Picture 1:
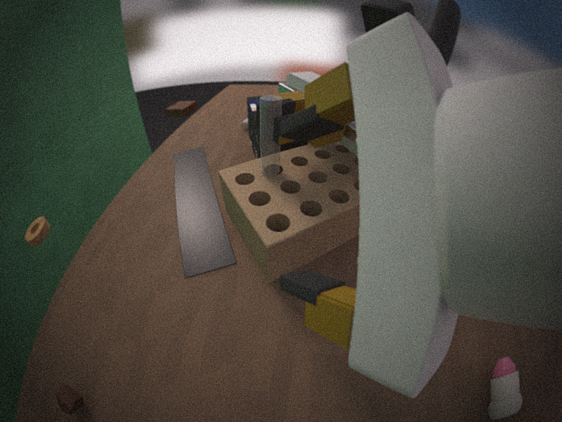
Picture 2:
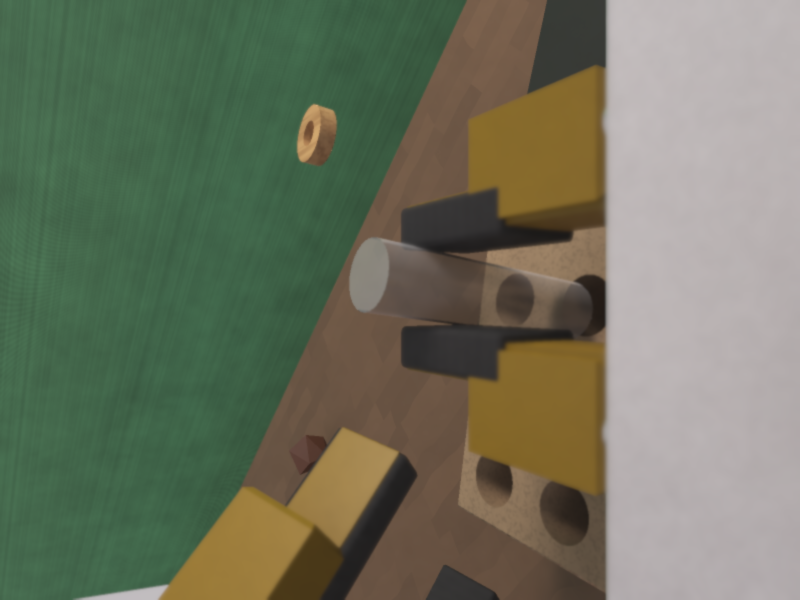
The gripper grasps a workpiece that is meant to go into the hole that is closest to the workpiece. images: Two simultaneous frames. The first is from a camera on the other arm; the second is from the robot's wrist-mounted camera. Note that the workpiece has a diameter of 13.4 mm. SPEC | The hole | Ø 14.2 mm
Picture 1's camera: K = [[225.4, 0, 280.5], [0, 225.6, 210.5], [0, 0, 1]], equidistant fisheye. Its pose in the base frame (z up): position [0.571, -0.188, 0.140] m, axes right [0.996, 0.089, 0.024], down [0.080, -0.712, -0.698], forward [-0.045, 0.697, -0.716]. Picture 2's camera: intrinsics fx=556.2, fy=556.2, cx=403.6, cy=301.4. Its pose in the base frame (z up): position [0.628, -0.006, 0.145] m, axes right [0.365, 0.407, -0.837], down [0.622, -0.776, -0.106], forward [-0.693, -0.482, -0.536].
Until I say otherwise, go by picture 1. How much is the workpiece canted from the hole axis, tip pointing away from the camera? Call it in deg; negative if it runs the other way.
-2
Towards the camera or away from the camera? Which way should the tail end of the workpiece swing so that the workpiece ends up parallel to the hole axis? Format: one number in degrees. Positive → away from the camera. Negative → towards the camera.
-2
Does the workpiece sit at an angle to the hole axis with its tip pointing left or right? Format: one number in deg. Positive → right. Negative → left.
-1
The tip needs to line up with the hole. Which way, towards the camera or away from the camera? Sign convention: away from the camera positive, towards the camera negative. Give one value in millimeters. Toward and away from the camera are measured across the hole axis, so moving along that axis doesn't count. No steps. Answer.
3.4
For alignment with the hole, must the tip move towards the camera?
No
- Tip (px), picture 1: [269, 171]
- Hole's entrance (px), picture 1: [273, 169]
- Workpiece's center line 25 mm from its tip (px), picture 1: [270, 140]
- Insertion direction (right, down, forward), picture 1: [-0.02, 0.70, 0.72]
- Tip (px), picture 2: [570, 311]
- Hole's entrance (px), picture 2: [586, 305]
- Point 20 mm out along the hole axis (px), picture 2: [523, 295]
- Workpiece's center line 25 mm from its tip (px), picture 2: [492, 297]
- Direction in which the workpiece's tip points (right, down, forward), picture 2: [0.82, 0.13, 0.56]
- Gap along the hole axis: 0.4 mm
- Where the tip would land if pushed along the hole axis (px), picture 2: [571, 311]
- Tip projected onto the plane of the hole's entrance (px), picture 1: [269, 171]
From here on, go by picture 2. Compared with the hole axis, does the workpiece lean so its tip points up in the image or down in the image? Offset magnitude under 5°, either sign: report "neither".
neither
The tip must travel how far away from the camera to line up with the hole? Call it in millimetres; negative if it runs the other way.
-4.0
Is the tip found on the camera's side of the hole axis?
No
